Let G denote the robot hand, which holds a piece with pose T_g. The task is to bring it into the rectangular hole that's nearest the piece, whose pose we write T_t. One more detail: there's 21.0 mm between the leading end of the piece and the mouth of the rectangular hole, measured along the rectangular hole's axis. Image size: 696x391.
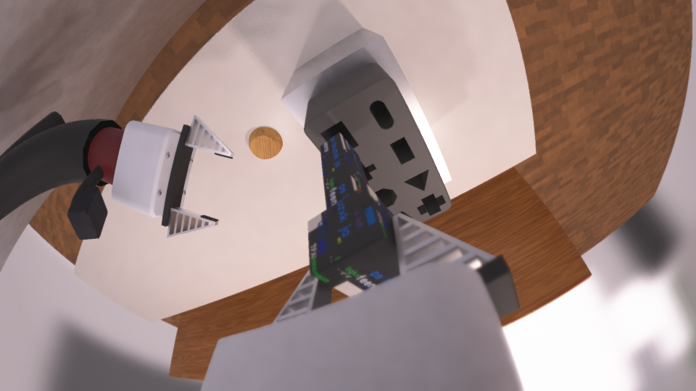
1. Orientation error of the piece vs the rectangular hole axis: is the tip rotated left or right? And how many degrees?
Left, 3 degrees
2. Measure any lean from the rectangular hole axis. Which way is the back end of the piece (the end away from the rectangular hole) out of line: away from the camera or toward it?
Toward it
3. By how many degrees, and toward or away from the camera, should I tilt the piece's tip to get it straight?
2 degrees, toward the camera.
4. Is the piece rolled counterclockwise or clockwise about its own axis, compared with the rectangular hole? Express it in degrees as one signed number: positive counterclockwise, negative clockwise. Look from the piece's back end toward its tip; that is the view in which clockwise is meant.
3
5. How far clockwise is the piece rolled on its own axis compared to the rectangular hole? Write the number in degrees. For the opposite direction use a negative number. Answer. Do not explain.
-3
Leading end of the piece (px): [339, 150]
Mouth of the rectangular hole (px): [339, 139]
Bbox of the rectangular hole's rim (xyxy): [320, 120, 358, 157]
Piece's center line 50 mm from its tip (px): [349, 193]
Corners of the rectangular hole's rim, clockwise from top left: [320, 133], [341, 120], [358, 145], [338, 157]
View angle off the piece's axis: 29 degrees
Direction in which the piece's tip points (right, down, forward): [-0.15, -0.62, 0.77]
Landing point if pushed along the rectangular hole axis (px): [338, 137]
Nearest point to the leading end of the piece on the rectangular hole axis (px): [341, 153]
